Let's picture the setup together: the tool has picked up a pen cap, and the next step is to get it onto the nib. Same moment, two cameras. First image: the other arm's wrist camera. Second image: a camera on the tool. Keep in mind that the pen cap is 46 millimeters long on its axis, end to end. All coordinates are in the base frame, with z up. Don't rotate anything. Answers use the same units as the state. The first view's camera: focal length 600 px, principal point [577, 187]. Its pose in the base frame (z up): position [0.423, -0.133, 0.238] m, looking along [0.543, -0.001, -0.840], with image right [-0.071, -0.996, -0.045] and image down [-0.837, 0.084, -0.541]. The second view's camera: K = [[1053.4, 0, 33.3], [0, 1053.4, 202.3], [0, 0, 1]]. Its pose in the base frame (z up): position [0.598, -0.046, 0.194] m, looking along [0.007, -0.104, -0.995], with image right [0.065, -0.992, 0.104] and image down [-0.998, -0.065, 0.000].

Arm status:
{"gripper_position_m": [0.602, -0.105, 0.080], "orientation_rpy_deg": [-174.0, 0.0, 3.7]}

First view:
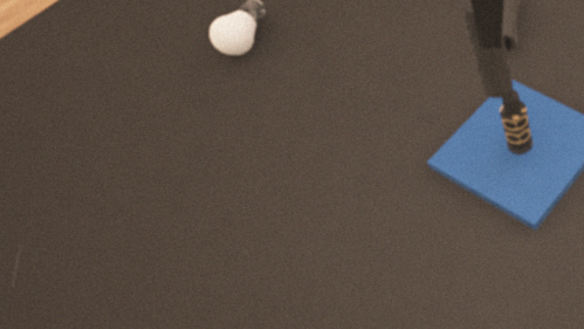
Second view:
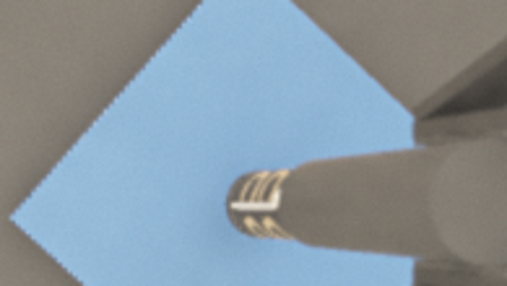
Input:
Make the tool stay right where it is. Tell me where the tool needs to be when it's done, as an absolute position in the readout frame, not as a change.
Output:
[0.602, -0.105, 0.080]
